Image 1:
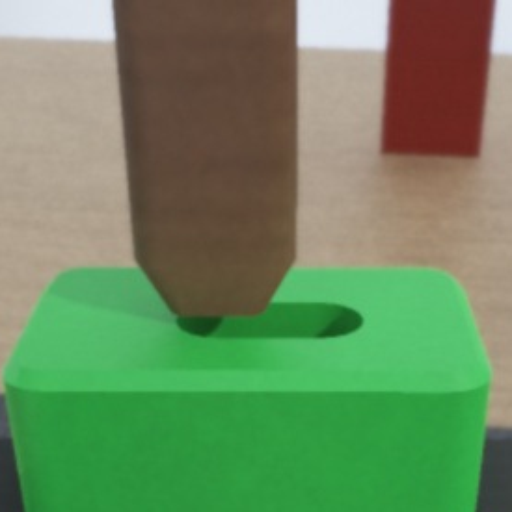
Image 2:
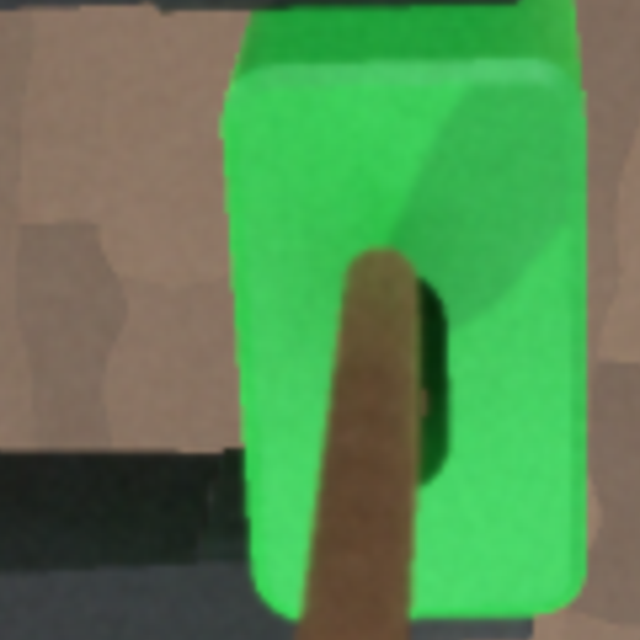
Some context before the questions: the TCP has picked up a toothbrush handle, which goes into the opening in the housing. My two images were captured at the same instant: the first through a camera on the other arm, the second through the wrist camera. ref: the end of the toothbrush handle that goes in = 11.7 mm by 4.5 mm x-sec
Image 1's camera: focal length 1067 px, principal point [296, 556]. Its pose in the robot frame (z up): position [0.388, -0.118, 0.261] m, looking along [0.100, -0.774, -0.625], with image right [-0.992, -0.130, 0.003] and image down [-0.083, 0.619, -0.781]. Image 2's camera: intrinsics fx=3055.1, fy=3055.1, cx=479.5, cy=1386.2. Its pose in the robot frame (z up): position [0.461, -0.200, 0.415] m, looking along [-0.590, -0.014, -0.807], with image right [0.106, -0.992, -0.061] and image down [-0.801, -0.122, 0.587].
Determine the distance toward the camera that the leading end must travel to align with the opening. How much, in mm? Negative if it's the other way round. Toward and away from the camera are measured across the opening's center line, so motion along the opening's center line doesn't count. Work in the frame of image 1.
0
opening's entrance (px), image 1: [269, 319]
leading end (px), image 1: [217, 309]
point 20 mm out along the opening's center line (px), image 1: [266, 23]
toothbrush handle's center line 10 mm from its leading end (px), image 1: [211, 170]
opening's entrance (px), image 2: [395, 383]
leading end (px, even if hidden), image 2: [385, 326]
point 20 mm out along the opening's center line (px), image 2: [386, 496]
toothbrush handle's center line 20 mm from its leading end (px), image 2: [375, 435]
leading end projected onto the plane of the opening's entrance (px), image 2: [386, 321]
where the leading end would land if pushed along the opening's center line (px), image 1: [218, 321]
